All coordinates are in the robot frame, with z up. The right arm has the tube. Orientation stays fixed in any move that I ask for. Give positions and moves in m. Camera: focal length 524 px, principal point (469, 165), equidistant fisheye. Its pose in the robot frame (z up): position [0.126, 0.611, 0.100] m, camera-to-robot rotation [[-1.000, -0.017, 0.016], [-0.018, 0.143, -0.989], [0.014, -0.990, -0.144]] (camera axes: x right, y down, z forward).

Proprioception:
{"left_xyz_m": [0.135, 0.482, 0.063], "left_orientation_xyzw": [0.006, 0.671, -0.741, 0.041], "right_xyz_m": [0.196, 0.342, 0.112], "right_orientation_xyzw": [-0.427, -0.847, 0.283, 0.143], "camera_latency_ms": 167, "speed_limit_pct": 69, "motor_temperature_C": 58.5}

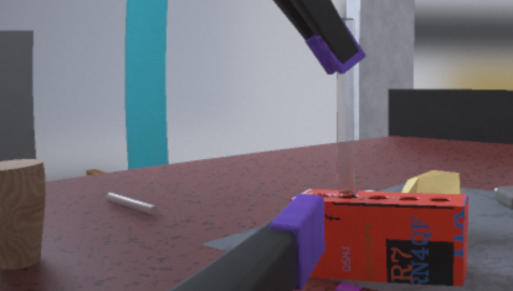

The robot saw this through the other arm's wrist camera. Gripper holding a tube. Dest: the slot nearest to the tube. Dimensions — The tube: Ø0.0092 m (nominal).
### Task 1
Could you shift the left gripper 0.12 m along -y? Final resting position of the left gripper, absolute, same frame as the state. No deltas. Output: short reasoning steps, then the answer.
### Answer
Now at [0.135, 0.482, 0.063]
Move by [0.000, -0.120, 0.000]
x: 0.135 + 0.000 = 0.135
y: 0.482 - 0.120 = 0.362
z: 0.063 + 0.000 = 0.063
Answer: [0.135, 0.362, 0.063]
